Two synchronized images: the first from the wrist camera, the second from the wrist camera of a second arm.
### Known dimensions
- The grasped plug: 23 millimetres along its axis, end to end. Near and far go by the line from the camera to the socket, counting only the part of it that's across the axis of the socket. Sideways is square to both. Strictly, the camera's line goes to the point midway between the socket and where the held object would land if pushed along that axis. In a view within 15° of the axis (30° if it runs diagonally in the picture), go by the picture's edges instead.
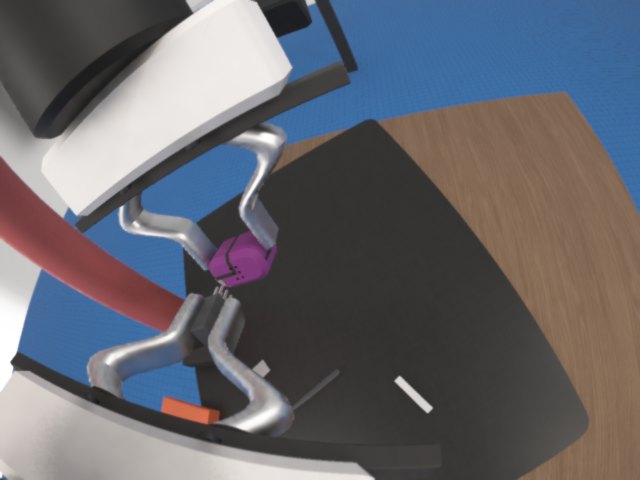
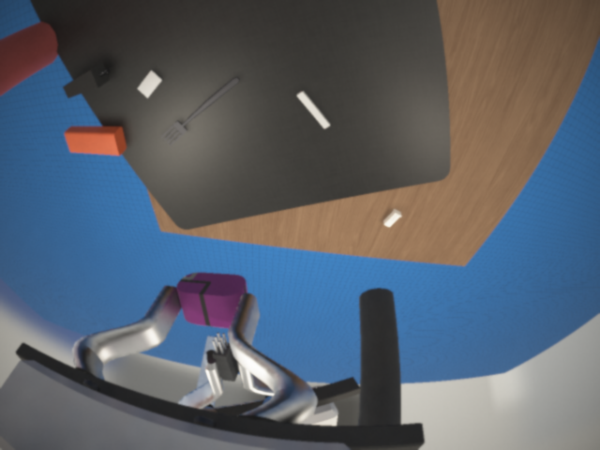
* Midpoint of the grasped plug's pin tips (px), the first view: (224, 291)
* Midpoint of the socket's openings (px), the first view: (236, 273)
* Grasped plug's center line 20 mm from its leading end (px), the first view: (208, 331)
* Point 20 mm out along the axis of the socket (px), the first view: (219, 308)
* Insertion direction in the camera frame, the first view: [0.10, -0.52, 0.85]
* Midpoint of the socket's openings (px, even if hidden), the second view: (217, 317)
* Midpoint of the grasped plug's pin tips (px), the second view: (218, 337)
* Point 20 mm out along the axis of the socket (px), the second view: (226, 353)
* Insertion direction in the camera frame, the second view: [-0.02, -0.94, -0.34]
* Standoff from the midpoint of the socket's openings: 10.5 mm
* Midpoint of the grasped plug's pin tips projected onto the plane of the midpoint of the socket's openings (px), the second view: (213, 317)
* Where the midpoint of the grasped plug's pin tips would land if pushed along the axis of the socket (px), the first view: (233, 274)
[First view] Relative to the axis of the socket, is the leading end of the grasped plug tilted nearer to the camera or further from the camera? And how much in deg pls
Further, 4°
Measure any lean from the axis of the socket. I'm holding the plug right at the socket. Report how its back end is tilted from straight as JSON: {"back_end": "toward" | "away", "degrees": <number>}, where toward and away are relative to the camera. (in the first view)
{"back_end": "toward", "degrees": 4}
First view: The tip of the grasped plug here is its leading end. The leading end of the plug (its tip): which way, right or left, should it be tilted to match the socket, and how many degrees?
Right, 3°
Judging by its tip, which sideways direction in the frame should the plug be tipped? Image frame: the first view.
Right
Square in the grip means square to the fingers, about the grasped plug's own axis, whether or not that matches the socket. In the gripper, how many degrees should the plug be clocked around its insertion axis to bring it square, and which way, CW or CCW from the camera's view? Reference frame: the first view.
26° CW
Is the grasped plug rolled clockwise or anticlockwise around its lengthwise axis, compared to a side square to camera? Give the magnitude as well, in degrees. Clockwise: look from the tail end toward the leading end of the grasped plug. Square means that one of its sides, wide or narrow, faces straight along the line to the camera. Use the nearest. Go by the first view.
Clockwise, 36°
